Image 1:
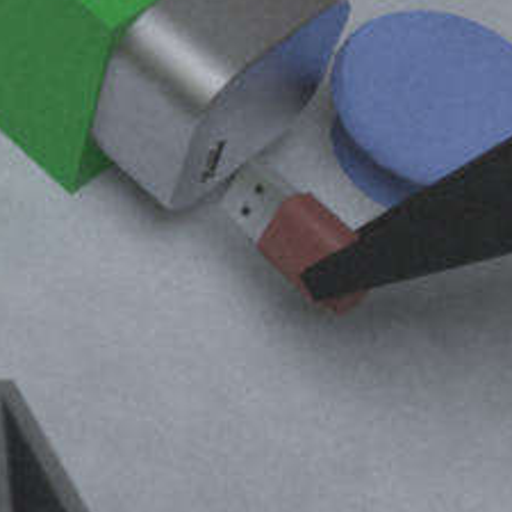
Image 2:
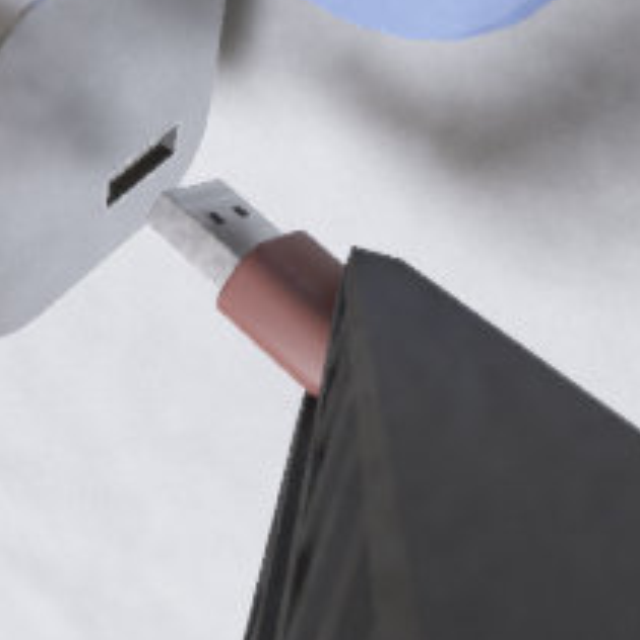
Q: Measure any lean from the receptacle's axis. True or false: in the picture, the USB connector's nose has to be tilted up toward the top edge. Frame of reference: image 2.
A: False
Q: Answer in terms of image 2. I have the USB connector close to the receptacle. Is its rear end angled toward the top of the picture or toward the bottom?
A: Bottom
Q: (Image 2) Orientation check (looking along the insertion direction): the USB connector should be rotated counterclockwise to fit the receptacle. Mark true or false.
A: True
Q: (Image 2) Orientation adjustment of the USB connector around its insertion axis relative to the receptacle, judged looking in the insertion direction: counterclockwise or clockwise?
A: counterclockwise
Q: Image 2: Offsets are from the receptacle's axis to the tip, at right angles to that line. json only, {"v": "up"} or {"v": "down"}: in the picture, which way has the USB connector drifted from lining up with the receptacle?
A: {"v": "down"}
